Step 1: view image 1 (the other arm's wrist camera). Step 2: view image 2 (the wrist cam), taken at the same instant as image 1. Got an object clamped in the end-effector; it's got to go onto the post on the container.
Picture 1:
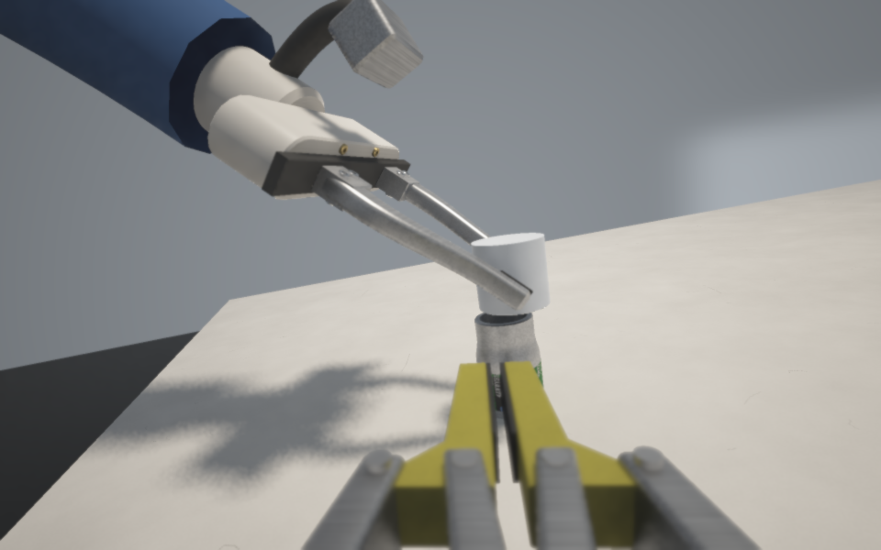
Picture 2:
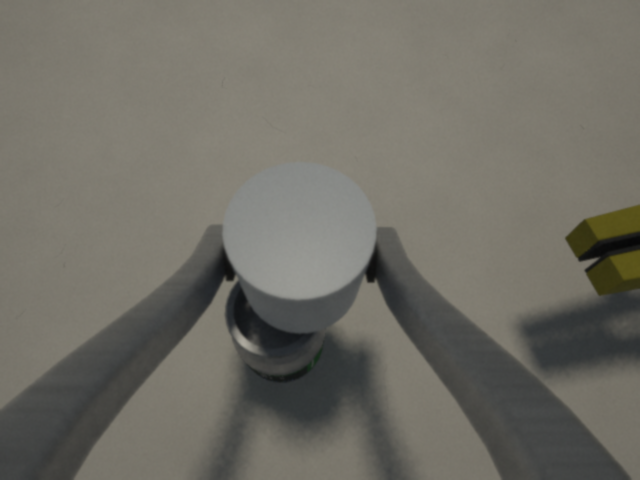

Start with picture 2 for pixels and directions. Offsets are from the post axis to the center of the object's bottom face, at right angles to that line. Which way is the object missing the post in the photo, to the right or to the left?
It's missing it to the right.
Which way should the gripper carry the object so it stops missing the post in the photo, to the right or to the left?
It should carry it to the left.
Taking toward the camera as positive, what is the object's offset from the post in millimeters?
-6.0 mm
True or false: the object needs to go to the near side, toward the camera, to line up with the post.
True
